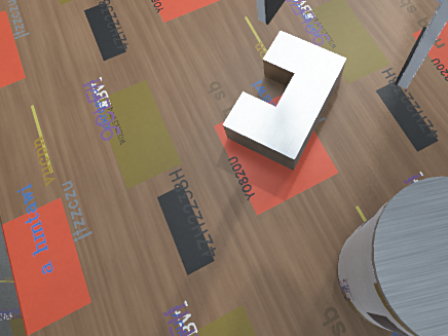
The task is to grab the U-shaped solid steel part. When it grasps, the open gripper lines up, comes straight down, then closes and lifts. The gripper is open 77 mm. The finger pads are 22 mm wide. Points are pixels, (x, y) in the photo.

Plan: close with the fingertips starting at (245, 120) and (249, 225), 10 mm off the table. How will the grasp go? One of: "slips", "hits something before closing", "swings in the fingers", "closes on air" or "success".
hits something before closing
